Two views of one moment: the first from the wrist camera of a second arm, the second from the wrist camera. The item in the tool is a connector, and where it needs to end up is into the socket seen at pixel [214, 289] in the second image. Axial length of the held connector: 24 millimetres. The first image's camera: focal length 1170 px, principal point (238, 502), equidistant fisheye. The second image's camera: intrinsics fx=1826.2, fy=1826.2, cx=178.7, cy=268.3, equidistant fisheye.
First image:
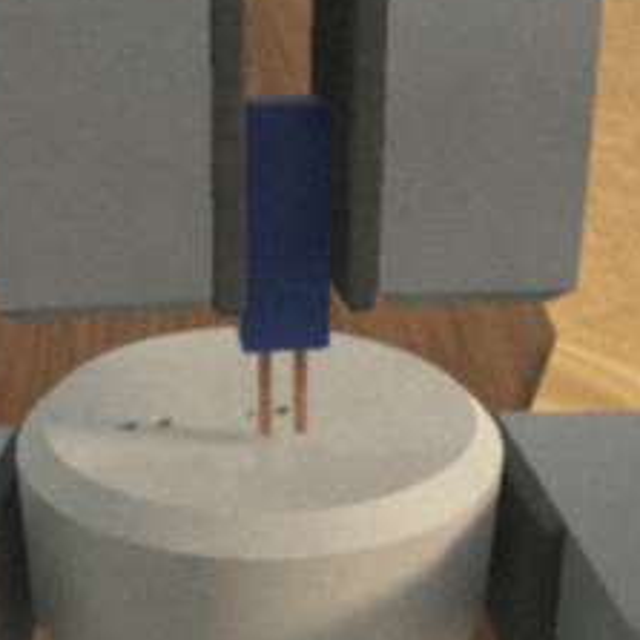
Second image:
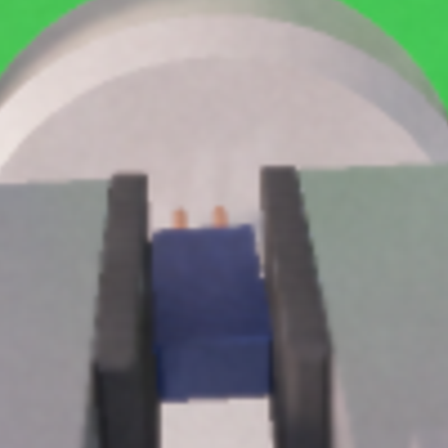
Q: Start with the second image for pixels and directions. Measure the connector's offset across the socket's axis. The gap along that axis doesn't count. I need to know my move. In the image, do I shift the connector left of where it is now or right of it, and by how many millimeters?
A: Right of it, 1 mm
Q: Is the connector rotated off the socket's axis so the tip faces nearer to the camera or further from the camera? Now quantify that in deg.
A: 0 degrees
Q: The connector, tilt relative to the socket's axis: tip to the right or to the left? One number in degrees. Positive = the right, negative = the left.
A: -1
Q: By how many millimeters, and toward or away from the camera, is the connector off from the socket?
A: 6 mm toward the camera.
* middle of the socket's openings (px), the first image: (263, 411)
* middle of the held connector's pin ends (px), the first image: (283, 431)
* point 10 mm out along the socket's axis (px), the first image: (264, 289)
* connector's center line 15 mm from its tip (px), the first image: (281, 233)
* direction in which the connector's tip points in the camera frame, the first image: [0.02, 0.87, 0.50]
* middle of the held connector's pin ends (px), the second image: (199, 214)
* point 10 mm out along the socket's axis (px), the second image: (217, 351)
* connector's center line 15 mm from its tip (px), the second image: (208, 303)
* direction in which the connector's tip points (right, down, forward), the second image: [-0.02, -0.36, 0.93]
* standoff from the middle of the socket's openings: 1 mm
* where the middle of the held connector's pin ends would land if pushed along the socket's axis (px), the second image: (199, 210)
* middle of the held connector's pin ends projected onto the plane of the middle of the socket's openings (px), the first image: (283, 442)
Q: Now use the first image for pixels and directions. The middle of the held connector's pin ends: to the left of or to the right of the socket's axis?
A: right
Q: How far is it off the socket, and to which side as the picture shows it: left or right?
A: 1 mm to the right
